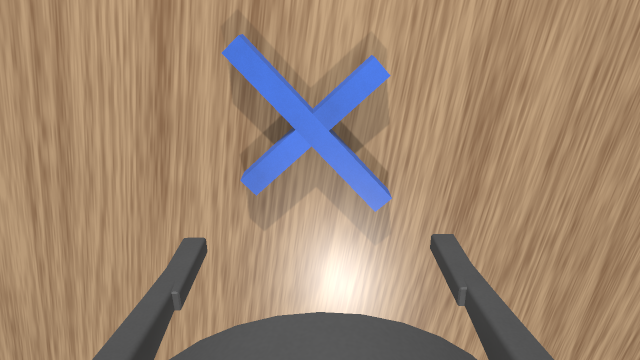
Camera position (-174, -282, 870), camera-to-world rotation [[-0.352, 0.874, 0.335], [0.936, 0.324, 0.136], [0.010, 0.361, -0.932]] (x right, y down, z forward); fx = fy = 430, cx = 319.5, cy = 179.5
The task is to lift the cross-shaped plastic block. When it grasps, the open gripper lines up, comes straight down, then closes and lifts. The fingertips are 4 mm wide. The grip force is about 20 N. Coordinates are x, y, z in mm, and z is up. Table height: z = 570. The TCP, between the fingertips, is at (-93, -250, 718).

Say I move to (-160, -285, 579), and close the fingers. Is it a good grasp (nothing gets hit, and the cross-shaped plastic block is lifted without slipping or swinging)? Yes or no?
No

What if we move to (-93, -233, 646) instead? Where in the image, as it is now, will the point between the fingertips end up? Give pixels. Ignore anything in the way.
(346, 189)

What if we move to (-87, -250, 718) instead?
(313, 255)

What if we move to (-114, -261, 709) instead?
(311, 180)

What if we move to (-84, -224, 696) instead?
(363, 253)

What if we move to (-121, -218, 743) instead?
(438, 240)

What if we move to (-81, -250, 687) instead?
(309, 232)
